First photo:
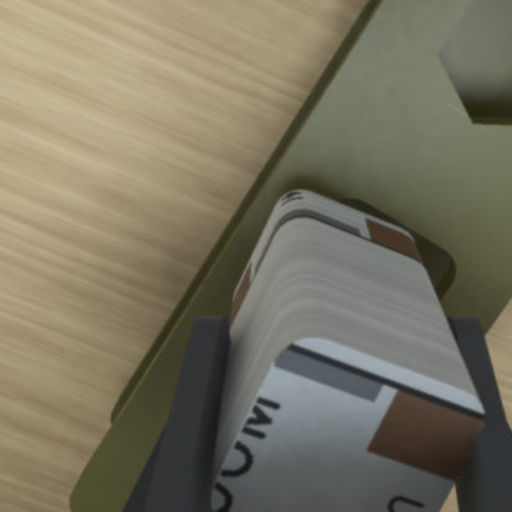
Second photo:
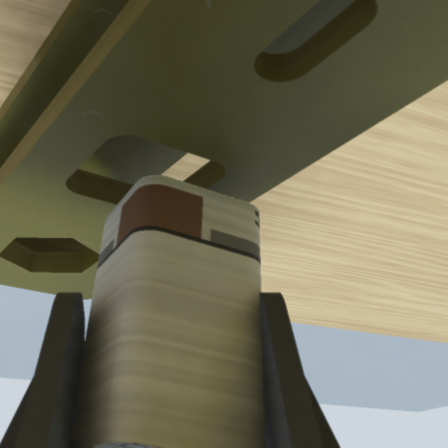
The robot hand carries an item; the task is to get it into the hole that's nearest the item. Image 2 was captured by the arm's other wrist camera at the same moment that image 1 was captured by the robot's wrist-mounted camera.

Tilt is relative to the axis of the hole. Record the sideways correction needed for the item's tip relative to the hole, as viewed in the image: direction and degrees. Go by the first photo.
Right, 5°
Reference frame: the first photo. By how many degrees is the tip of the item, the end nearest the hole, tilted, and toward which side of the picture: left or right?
5° to the left
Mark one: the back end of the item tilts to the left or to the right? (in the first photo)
right
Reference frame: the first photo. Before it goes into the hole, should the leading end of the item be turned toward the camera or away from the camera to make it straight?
away
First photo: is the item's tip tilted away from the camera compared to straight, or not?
no
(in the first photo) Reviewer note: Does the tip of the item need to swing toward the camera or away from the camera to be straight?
The tip needs to swing 3° away from the camera.
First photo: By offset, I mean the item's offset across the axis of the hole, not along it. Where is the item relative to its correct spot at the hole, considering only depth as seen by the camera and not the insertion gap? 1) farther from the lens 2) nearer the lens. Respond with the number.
2
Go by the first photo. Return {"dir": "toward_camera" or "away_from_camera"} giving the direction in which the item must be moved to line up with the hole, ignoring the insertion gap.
{"dir": "away_from_camera"}
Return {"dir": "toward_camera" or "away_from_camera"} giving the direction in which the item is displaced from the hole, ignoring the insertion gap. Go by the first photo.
{"dir": "toward_camera"}
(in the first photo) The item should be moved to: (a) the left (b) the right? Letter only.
b
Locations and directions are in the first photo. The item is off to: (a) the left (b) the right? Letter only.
a
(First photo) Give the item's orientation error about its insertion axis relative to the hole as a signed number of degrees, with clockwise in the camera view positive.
-7°
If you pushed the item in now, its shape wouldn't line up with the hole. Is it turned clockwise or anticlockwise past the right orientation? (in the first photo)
It's turned anticlockwise past it.
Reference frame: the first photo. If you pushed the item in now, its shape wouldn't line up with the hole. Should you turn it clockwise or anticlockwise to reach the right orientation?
Turn it clockwise.
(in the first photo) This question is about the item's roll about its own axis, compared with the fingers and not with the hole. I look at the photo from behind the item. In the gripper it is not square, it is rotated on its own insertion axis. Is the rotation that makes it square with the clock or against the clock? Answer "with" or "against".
against
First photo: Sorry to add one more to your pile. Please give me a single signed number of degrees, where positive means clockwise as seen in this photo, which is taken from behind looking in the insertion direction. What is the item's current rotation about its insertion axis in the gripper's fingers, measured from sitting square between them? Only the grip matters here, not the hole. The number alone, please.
25
